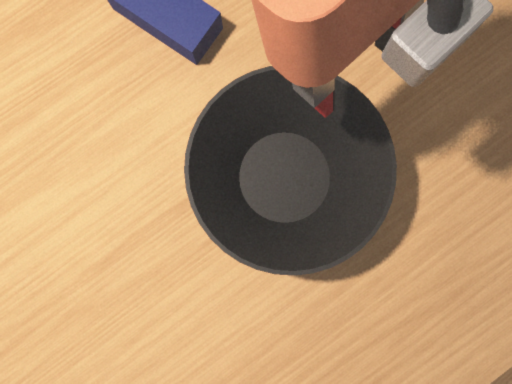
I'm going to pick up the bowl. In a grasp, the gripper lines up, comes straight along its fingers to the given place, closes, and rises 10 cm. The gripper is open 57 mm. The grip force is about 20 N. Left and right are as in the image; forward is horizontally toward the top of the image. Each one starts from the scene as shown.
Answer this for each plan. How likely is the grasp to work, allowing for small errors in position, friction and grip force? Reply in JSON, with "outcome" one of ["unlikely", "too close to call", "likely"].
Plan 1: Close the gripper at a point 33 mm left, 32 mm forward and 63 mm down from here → {"outcome": "unlikely"}
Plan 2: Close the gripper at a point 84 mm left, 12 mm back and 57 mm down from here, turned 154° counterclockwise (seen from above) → {"outcome": "unlikely"}
